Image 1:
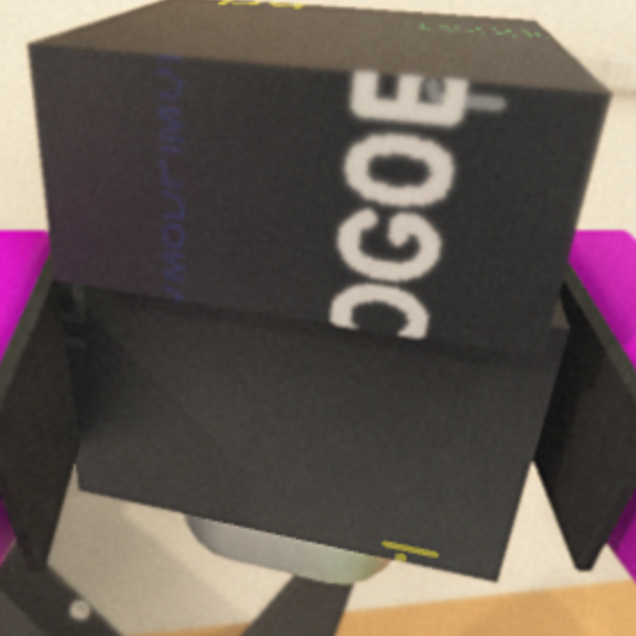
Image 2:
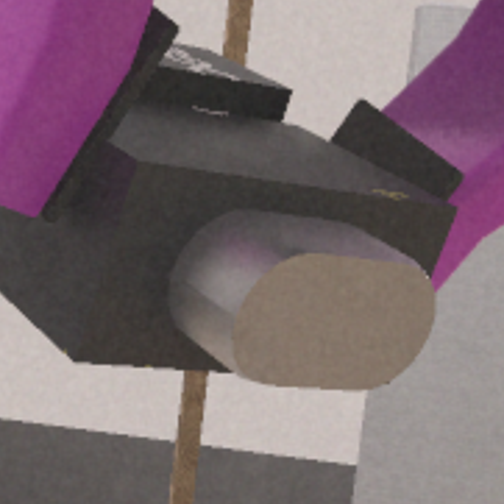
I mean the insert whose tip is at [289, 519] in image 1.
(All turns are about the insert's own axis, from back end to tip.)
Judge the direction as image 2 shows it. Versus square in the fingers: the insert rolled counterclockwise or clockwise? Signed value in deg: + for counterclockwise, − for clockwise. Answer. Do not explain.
13
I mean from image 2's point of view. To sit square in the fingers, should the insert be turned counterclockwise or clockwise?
Clockwise
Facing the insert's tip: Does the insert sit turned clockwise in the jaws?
No
